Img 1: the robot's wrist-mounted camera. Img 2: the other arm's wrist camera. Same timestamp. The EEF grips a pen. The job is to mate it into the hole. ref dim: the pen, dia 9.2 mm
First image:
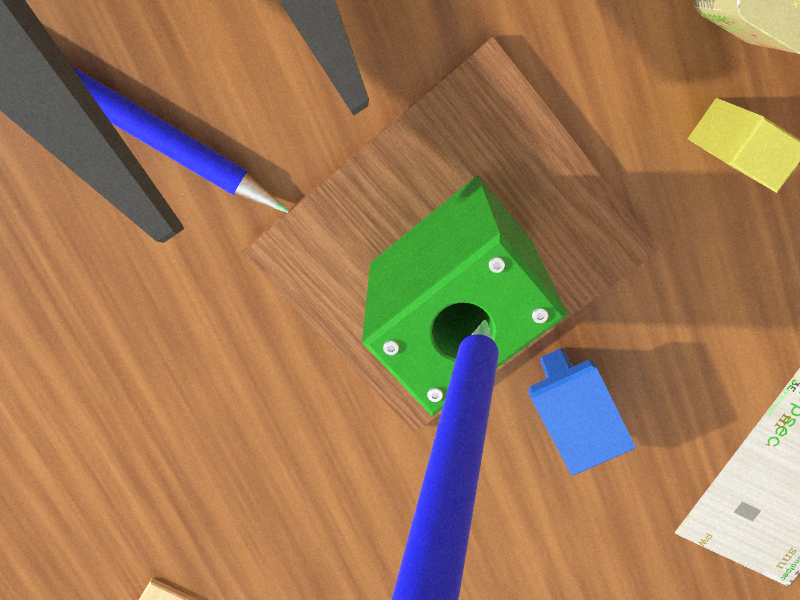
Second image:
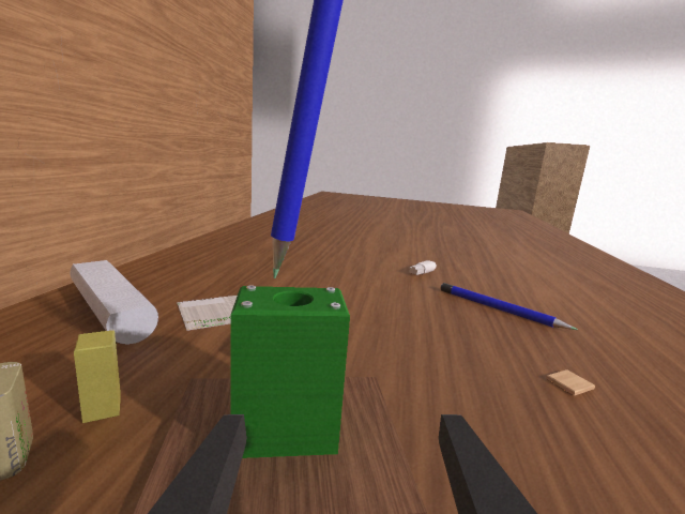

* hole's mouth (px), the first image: [462, 332]
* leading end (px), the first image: [485, 321]
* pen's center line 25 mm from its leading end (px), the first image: [475, 366]
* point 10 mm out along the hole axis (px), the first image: [465, 347]
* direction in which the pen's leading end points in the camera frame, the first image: [0.18, -0.37, 0.91]
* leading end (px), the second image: [274, 277]
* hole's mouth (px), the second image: [293, 298]
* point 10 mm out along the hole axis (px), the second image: [294, 275]
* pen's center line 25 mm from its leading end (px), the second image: [285, 220]
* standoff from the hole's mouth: 0.0096 m
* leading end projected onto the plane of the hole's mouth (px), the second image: [273, 299]
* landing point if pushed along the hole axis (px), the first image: [481, 307]

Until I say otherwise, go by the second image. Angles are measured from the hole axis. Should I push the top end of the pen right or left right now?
Left

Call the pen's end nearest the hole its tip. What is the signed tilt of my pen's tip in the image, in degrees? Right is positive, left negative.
-9°

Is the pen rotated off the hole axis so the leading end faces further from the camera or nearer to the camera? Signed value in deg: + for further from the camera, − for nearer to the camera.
6

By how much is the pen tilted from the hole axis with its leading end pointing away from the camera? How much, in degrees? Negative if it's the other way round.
6

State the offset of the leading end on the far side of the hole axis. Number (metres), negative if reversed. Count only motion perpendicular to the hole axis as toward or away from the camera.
-0.0022

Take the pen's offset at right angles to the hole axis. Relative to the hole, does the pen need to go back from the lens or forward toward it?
Back from the lens, 2.2 mm.

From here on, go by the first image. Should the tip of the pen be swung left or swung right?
It should be swung left.
